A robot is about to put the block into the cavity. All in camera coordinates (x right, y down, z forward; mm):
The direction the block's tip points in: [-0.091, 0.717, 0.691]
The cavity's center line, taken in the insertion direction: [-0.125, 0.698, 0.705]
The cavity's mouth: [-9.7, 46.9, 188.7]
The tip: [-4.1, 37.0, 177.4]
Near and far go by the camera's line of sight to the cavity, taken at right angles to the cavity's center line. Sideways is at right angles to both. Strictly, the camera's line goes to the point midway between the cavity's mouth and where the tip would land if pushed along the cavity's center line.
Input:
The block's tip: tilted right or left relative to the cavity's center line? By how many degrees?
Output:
2° right
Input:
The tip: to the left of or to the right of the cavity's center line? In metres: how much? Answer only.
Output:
0.0038 m right
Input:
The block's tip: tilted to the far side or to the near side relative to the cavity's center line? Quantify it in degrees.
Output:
1° to the near side
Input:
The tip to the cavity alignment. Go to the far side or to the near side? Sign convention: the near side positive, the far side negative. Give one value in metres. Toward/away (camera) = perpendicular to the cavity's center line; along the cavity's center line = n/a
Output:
-0.0004
